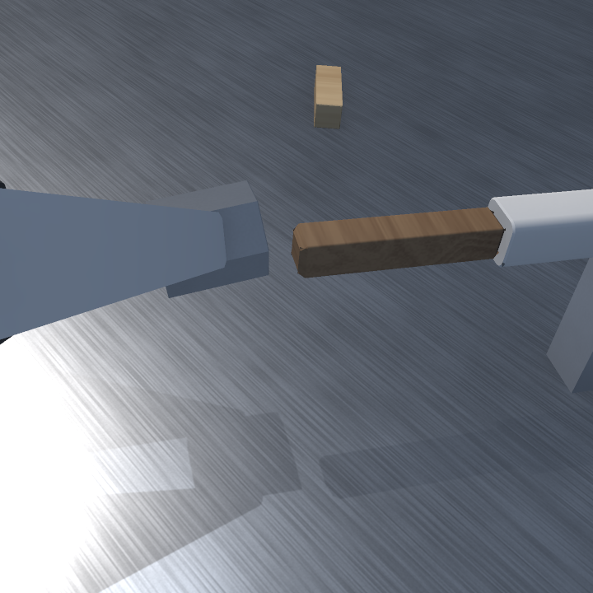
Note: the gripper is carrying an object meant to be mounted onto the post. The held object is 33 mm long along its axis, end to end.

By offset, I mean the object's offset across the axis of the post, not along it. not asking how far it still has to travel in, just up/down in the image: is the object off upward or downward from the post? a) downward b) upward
b
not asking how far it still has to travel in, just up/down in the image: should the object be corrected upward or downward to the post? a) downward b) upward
a
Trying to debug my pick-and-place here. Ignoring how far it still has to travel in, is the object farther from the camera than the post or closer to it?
Farther
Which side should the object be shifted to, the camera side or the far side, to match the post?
The camera side, 10 mm.
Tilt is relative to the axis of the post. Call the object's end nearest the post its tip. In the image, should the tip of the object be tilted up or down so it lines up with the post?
down
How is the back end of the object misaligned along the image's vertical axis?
Tilted down
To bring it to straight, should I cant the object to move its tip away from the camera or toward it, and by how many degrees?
Tip away from the camera, 3°
